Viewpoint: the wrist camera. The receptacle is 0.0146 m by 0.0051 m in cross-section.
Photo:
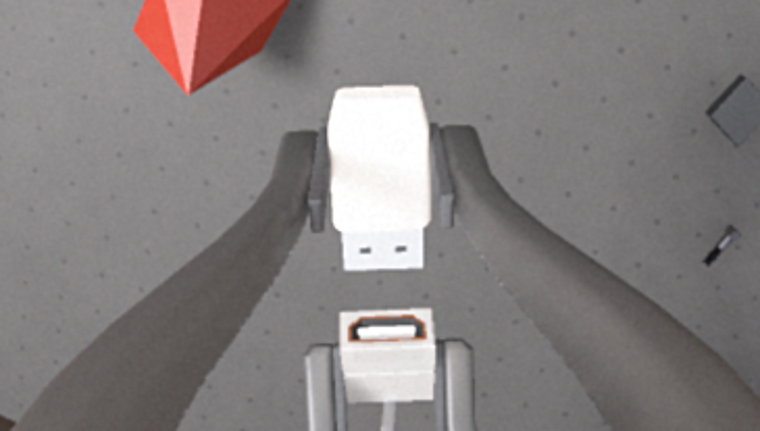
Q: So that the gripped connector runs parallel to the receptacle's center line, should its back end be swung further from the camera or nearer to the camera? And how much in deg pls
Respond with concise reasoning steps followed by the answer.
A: Tip at (383, 262)
30 mm back along its center line: (378, 110)
If it were straight, that would be at (377, 141)
The difference has a component of 38.1 px further from the camera
At about 4.15 px/mm, that's 38.1 / 4.15 = 9.2 mm
Its back end leans asin(9.2 / 30) = 18° that way, so its tip points nearer to the camera
=> Nearer, 18°
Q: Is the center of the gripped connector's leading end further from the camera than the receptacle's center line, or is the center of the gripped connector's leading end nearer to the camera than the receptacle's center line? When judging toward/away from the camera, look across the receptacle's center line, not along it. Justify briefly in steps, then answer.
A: Tip at (383, 262), receptacle at (387, 328)
Gap along the axis ≈ 19.8 mm
Pushed straight in, it lands at (386, 322)
Its miss has a component of 6.5 px further from the camera
Scale that way ≈ 4.09 px/mm
Offset = 6.5 / 4.09 = 1.6 mm
=> Further
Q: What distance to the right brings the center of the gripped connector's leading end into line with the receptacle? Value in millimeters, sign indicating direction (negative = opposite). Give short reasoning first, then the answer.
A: Tip at (383, 262), receptacle at (387, 328)
Gap along the axis ≈ 19.8 mm
Pushed straight in, it lands at (386, 322)
Its miss has a component of 0.4 px to the left
Scale that way ≈ 4.92 px/mm
Offset = 0.4 / 4.92 = 0.1 mm
=> 0.1
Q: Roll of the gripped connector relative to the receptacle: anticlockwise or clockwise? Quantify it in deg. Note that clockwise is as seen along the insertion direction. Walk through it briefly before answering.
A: Across its tip, its midline runs from (345, 263) to (421, 261)
Matched to the receptacle, that would run from (345, 263) to (421, 261)
So it's rolled about 0°
=> 0°
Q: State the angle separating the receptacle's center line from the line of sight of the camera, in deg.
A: 33°
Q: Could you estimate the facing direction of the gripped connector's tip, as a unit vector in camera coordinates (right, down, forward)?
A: [0.04, 0.90, 0.43]
